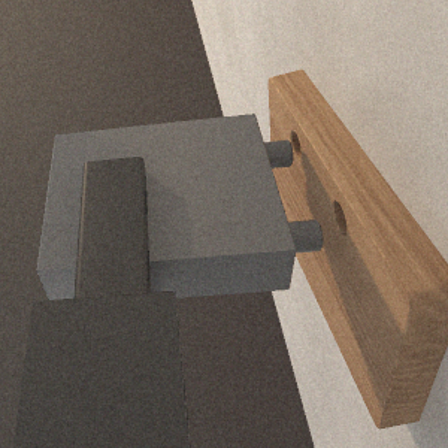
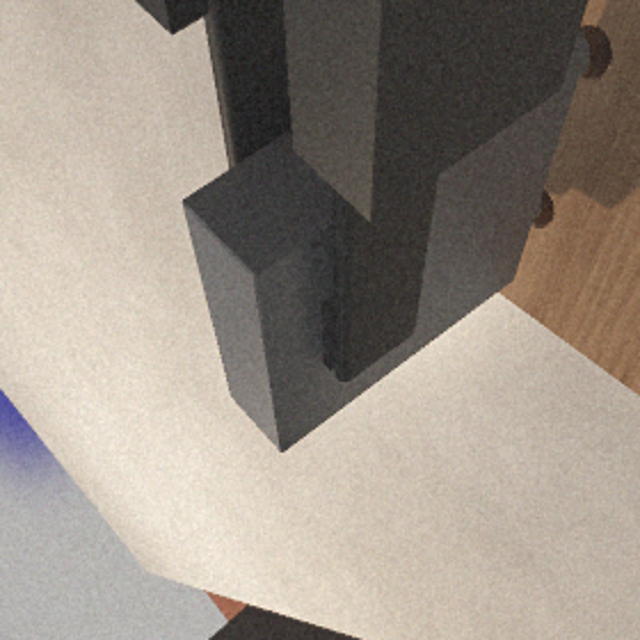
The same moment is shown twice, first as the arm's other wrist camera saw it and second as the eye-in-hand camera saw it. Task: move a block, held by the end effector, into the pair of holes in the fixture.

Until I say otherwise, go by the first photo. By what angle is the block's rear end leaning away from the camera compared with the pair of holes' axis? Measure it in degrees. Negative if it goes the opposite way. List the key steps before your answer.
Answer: If it were straight, the block would be seen about 75° from end-on
It's seen about 76° from end-on
Its rear end leans 76 - 75 = 1° away from the camera, so its tip points toward the camera
Final answer: 1

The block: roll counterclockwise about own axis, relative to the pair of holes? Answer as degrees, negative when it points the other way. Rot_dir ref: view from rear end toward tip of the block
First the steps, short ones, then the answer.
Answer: Across its tip, its midline runs from [287, 144] to [323, 247]
Matched to the pair of holes, that would run from [287, 146] to [323, 245]
So it's rolled about 2° clockwise
Final answer: -2

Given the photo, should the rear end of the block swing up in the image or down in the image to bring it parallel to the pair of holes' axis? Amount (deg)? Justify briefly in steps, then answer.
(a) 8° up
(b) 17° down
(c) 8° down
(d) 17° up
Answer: Tip at [303, 191]
50 mm back along its center line: [137, 206]
If it were straight, that would be at [141, 229]
The difference has a component of 23.3 px up in the image
At about 3.25 px/mm, that's 23.3 / 3.25 = 7.2 mm
Its rear end leans asin(7.2 / 50) = 8° that way, so its tip points down in the image
Final answer: c

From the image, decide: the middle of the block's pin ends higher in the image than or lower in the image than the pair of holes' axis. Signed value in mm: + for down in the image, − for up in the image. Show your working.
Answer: Tip at [303, 191], pair of holes at [315, 178]
Gap along the axis ≈ 5.3 mm
Pushed straight in, it lands at [321, 186]
Its miss has a component of 9.4 px down in the image
Scale that way ≈ 3.31 px/mm
Offset = 9.4 / 3.31 = 2.8 mm
Final answer: 2.8

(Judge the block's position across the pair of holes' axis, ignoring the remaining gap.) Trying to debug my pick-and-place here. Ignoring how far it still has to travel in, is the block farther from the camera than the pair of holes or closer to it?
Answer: Closer

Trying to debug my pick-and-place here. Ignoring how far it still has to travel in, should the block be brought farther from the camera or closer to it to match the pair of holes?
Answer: Farther

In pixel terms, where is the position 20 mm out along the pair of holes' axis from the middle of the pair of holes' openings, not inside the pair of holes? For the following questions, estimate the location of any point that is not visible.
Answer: [251, 193]

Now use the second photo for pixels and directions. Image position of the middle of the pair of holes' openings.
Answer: [559, 137]

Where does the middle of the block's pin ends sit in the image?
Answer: [548, 131]

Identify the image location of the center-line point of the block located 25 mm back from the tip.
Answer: [454, 197]

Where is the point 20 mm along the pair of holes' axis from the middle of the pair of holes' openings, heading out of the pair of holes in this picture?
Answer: [496, 185]

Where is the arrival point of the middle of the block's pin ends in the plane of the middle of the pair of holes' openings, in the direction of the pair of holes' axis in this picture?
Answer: [565, 118]
